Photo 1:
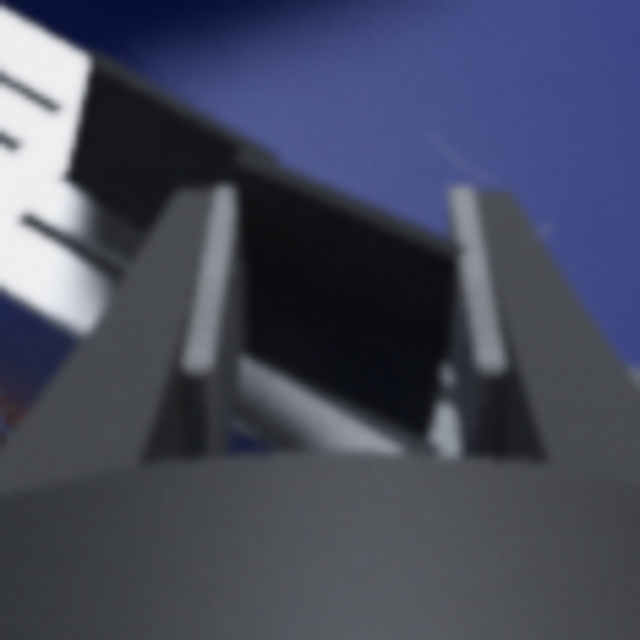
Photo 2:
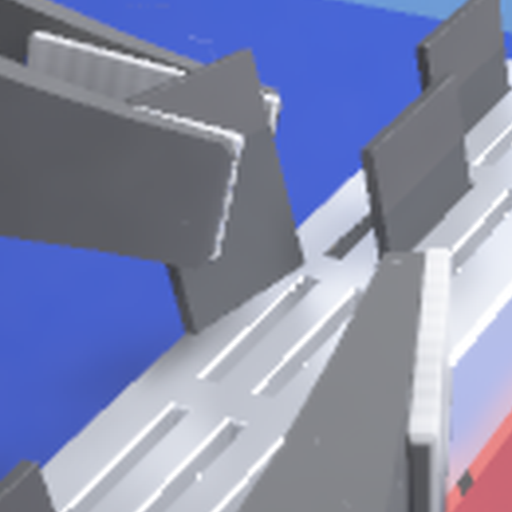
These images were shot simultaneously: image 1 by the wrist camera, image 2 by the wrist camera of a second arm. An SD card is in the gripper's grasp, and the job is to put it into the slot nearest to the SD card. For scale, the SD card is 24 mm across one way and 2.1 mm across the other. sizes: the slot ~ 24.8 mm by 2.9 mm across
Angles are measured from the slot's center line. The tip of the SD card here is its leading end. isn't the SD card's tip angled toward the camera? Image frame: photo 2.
yes
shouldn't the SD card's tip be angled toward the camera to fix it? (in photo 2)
no
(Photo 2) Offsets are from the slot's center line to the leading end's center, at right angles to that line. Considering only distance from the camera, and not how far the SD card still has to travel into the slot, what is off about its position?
It is too far from the camera
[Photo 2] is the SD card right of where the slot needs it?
no
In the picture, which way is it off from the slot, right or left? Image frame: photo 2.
left
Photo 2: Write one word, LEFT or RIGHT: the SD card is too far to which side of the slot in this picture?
LEFT
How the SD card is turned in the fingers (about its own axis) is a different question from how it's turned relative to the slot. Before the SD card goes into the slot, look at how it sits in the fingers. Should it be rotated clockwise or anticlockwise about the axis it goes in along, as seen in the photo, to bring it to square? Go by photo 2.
It should be rotated anticlockwise.
